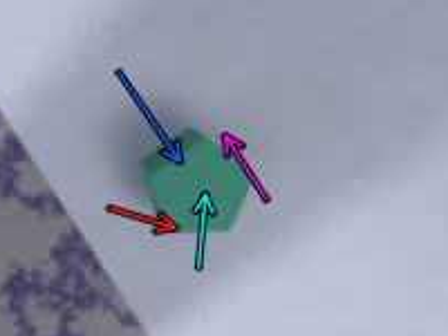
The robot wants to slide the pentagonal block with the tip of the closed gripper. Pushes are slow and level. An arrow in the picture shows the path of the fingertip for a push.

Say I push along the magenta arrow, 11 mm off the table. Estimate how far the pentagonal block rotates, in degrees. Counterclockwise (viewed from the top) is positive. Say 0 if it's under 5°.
40
